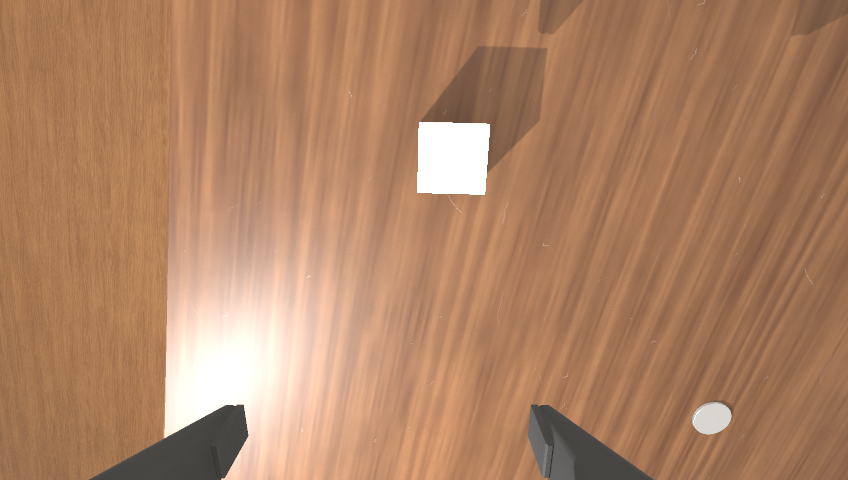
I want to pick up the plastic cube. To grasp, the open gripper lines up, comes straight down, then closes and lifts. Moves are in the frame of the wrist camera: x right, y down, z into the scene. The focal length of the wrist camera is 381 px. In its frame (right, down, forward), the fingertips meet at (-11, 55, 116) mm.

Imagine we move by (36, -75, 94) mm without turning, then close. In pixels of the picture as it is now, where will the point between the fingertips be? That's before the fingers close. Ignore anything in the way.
(470, 202)

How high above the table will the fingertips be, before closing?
5 mm

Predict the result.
It slips out as the fingers close.
